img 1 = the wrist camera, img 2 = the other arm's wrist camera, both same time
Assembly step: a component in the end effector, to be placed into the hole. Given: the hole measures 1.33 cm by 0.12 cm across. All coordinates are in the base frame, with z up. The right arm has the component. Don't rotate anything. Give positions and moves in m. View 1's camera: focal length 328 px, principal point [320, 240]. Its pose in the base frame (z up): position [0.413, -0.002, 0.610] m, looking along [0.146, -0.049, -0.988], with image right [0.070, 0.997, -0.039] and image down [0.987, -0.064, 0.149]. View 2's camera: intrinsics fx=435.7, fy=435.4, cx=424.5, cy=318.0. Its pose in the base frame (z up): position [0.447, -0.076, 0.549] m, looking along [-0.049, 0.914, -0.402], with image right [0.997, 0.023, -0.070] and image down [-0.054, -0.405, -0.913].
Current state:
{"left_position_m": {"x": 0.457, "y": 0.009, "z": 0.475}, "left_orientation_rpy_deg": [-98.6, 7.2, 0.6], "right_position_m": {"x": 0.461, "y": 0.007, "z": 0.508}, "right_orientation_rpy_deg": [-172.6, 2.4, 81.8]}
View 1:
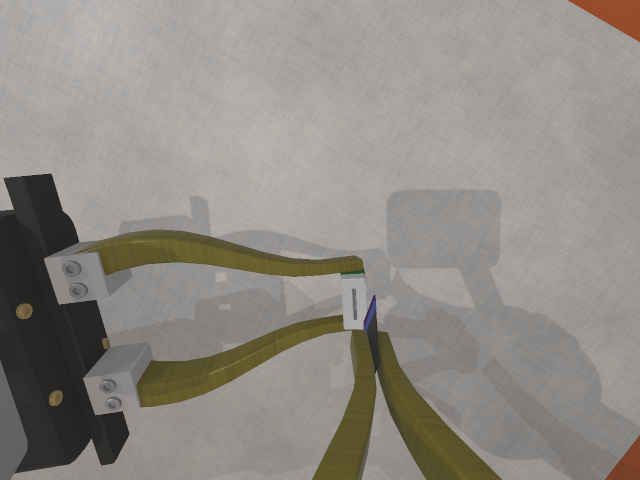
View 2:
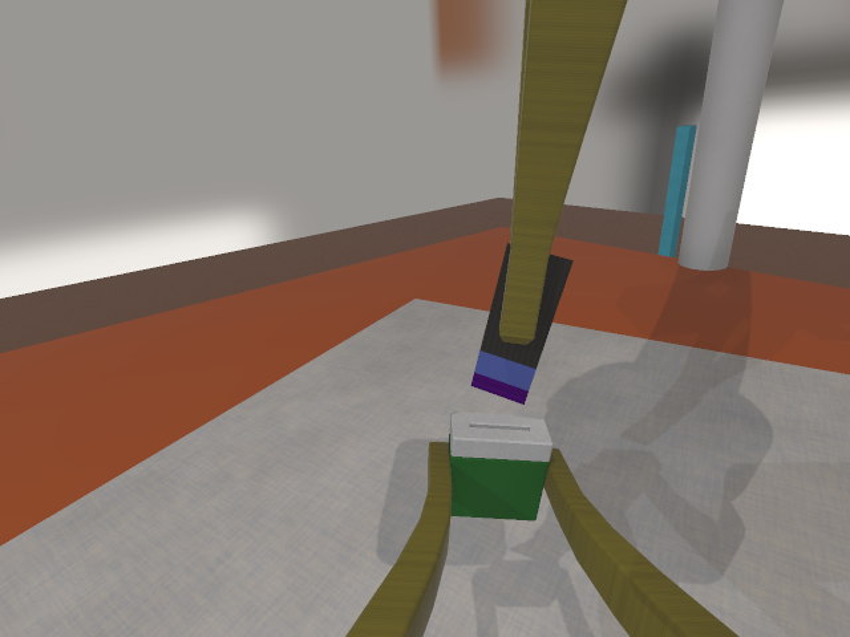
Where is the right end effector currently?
{"x": 0.461, "y": 0.007, "z": 0.508}

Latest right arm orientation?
[-172.6, 2.4, 81.8]

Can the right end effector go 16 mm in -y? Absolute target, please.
{"x": 0.461, "y": -0.009, "z": 0.508}
